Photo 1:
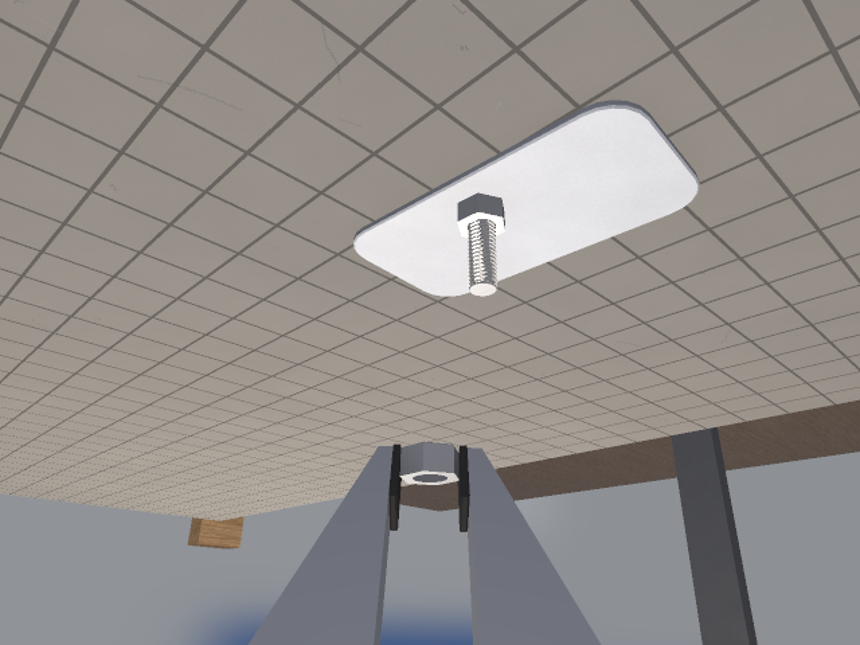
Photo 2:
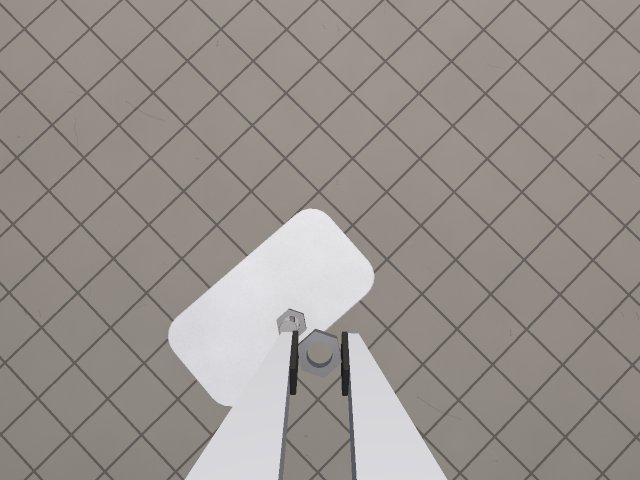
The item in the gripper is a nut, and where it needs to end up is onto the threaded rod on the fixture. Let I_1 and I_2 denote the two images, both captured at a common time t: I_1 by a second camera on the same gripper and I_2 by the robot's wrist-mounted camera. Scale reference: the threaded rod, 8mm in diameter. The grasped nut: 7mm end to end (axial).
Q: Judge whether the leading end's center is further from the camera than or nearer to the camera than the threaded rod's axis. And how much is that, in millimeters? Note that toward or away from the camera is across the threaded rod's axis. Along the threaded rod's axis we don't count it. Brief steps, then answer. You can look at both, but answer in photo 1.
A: Leading end at (430, 449), threaded rod at (483, 289)
Gap along the axis ≈ 44.7 mm
Pushed straight on, it lands at (432, 285)
Its miss has a component of 4.3 px nearer to the camera
Scale that way ≈ 1.78 px/mm
Offset = 4.3 / 1.78 = 2.4 mm
Answer: Nearer, 2.4 mm
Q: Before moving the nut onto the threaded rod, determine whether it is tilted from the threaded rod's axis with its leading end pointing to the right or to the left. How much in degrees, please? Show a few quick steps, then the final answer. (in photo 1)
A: Leading end at (430, 449)
10 mm back along its center line: (430, 492)
If it were straight, that would be at (429, 492)
The difference has a component of 1.0 px to the right
At about 4.31 px/mm, that's 1.0 / 4.31 = 0.2 mm
Its rear end leans asin(0.2 / 10) = 1° that way, so its leading end points to the left
Answer: Left, 1°
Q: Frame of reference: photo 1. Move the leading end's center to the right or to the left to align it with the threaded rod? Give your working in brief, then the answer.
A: Leading end at (430, 449), threaded rod at (483, 289)
Gap along the axis ≈ 44.7 mm
Pushed straight on, it lands at (432, 285)
Its miss has a component of 50.1 px to the left
Scale that way ≈ 3.7 px/mm
Offset = 50.1 / 3.7 = 13.5 mm
Answer: Right
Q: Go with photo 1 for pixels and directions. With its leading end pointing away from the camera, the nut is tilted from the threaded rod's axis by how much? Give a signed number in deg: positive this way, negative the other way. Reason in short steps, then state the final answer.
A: If it were straight, the nut would be seen about 76° from end-on
It's seen about 74° from end-on
Its rear end leans 76 - 74 = 2° nearer to the camera, so its leading end points further from the camera
Answer: 2
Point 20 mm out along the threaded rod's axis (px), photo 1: (484, 357)
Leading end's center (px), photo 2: (319, 350)
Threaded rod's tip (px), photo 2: (288, 329)
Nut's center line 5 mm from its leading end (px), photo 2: (319, 353)
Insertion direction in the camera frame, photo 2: [0.00, 0.08, 1.00]
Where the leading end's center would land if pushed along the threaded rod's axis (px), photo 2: (320, 334)
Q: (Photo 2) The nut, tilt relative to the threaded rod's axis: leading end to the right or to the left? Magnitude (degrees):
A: Right, 1°
